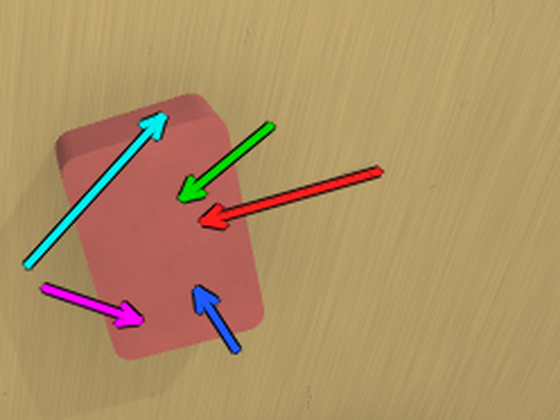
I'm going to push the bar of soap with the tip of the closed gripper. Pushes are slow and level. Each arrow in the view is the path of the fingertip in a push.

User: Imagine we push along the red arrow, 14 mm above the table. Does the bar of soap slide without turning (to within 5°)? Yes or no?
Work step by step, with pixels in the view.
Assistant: The push goes from (378, 171) to (204, 221).
In the view, it goes mostly left.
The center of mass is at (159, 231).
The push's line passes through the center of mass.
Pushing left, through the center of mass, slides it with almost no turn.
Answer: Yes
